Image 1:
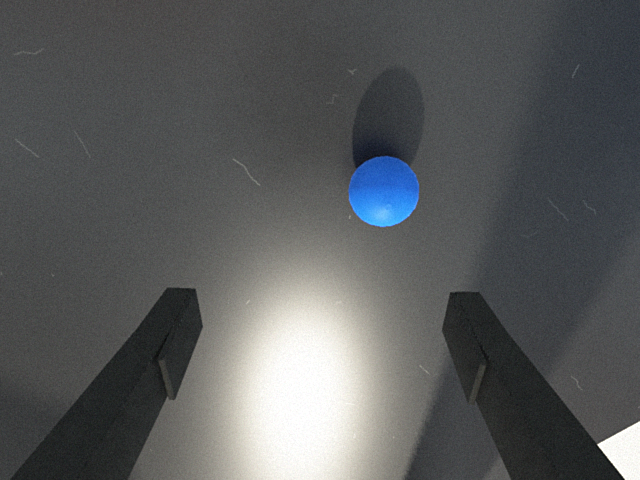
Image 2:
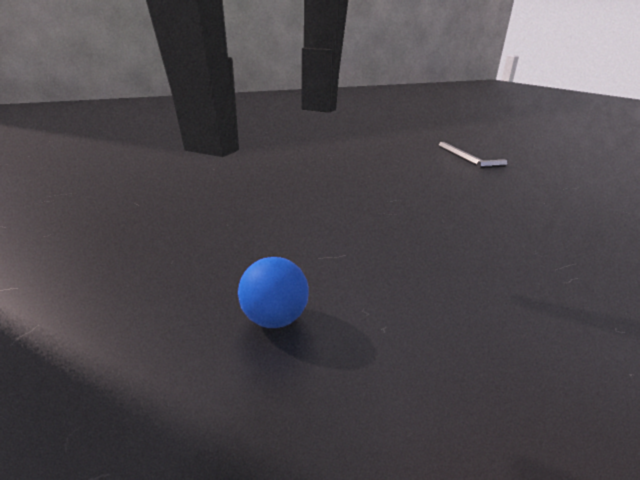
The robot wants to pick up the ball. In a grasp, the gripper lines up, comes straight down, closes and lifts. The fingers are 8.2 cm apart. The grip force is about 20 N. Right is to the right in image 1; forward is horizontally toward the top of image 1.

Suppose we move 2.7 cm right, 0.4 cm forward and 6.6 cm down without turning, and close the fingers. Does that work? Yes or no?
Yes

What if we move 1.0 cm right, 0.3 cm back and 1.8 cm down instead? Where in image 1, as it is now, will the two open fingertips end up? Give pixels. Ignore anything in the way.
(239, 283) and (457, 286)

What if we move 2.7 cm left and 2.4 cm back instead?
(136, 356) and (360, 360)

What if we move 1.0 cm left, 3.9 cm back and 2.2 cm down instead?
(204, 343) and (393, 345)

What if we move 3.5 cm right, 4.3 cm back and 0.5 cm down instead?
(306, 383) and (512, 387)
